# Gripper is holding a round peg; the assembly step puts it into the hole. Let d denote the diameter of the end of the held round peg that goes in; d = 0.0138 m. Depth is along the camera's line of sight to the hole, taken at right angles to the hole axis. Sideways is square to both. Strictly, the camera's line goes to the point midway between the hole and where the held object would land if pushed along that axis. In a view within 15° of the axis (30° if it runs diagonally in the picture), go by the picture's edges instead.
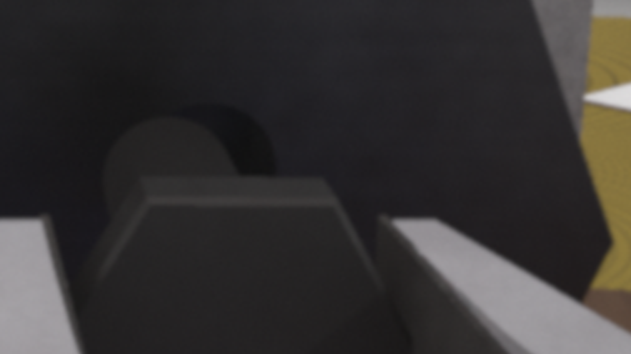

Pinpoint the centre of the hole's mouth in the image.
(207, 169)
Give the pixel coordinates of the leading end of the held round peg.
(167, 179)
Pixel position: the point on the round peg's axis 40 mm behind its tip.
(220, 316)
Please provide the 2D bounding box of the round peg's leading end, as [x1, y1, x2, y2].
[103, 117, 231, 239]
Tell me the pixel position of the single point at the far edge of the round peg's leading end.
(195, 233)
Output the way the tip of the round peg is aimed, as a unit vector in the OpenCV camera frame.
[0.03, -0.23, 0.97]
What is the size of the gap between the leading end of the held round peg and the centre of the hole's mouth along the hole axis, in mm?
1 mm
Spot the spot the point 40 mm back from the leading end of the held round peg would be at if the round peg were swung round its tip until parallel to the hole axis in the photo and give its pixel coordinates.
(229, 312)
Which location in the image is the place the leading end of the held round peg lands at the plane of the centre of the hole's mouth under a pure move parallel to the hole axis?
(165, 176)
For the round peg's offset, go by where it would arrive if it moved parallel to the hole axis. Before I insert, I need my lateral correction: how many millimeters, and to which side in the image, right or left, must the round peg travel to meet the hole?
4 mm, right
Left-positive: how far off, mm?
4 mm
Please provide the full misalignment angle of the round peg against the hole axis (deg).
1°
